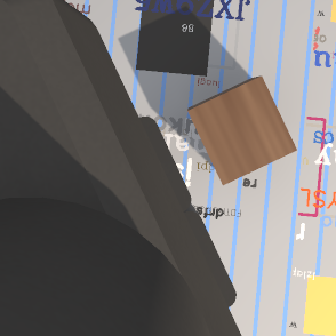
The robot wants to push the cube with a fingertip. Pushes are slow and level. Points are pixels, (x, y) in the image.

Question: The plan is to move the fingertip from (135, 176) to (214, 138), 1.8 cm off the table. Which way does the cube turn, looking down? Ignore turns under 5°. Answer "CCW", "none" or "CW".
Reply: none
